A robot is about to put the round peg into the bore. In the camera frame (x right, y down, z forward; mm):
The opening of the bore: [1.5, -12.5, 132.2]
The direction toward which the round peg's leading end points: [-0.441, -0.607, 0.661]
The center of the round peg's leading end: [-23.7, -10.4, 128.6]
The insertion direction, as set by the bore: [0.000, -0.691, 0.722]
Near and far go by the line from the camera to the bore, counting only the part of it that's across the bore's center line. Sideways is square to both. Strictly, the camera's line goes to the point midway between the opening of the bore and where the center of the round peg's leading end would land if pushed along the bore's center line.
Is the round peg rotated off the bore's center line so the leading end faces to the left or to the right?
Left
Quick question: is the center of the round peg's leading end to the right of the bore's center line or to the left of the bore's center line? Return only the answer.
Left
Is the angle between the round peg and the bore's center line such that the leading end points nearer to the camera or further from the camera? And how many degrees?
Further, 5°
